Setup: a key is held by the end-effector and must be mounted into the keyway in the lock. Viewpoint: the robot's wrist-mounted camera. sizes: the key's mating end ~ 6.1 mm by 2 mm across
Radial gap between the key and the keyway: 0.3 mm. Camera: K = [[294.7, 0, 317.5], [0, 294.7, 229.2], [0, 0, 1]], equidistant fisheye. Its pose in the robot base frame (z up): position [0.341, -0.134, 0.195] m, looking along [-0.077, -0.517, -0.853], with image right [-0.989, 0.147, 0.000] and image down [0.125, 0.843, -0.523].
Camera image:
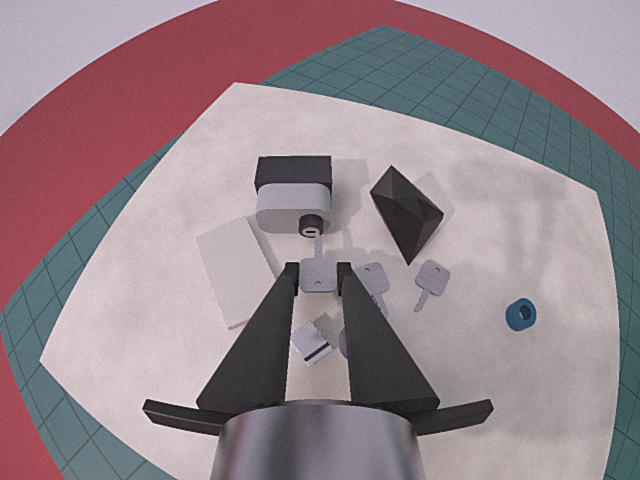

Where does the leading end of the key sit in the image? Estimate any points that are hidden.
[317, 234]
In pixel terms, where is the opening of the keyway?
[310, 232]
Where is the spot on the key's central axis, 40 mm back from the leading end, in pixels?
[318, 288]
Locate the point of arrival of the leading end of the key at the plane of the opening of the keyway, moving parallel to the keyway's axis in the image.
[317, 230]
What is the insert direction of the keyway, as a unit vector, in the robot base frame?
[-0.15, -0.99, 0.00]
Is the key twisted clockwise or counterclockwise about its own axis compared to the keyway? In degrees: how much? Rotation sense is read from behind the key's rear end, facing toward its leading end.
Hard to tell from this view: probably between 23° clockwise and 29° counterclockwise. A closer look or another angle would help.
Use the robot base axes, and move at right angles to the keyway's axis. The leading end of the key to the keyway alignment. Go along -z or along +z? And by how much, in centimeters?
-z, 0.28 cm
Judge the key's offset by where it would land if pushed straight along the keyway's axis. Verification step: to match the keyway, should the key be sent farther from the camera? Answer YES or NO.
YES
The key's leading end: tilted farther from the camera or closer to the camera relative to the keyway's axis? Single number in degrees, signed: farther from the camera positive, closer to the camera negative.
4
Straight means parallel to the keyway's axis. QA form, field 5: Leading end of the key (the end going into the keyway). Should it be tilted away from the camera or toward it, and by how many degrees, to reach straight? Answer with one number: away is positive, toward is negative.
-4°
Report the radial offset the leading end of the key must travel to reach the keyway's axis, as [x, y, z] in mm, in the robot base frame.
[4.5, -0.7, -2.8]
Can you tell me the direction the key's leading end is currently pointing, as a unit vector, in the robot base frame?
[-0.13, -0.99, -0.07]
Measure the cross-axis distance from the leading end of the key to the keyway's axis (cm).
0.53 cm
